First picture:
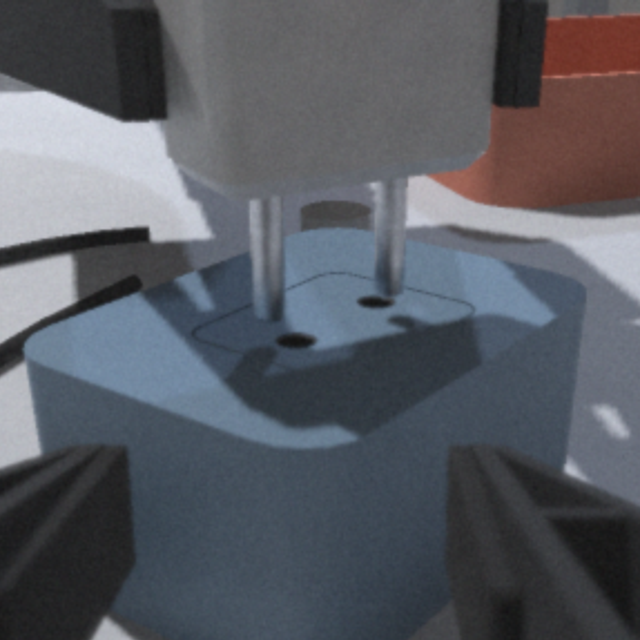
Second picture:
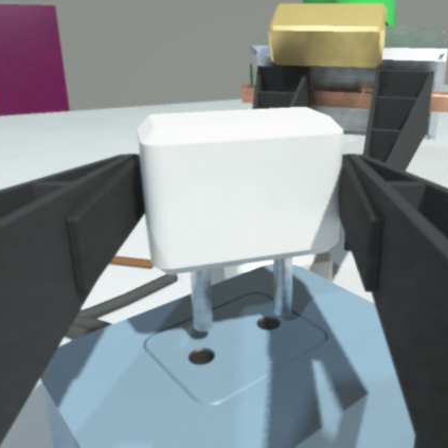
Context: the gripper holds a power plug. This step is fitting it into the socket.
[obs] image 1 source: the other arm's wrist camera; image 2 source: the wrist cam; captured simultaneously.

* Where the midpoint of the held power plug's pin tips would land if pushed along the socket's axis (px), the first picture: x=331, y=327
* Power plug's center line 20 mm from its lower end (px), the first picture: x=330, y=157

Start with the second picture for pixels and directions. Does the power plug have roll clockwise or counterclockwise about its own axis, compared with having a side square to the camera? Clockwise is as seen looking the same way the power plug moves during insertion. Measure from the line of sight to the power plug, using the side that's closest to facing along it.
Counterclockwise
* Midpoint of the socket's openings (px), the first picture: x=337, y=320
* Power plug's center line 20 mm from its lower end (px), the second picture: x=242, y=241
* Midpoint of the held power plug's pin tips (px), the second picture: x=243, y=319
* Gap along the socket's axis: 3.3 mm
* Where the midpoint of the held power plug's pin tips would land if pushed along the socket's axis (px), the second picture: x=244, y=332
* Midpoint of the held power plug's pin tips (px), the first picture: x=331, y=305
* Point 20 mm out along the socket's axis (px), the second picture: x=234, y=260
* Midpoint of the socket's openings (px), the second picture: x=236, y=338

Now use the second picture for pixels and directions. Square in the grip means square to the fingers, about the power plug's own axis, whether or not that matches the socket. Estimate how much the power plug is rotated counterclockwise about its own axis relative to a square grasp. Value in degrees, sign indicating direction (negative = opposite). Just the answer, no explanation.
18
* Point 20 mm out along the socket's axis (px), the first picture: x=337, y=177

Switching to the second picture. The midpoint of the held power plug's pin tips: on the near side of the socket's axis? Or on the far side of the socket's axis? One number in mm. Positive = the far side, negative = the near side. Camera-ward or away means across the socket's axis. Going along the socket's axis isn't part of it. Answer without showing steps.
2.5

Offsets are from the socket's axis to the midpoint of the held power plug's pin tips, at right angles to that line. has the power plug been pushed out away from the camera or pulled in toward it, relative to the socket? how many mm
pushed out away from the camera, 2.5 mm

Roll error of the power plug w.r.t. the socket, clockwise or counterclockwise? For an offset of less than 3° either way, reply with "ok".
Clockwise

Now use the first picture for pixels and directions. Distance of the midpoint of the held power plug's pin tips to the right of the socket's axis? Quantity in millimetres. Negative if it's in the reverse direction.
-0.9

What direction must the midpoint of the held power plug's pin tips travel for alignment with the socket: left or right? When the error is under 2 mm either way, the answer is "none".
none

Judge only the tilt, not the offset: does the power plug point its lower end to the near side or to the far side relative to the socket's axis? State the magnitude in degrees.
0°
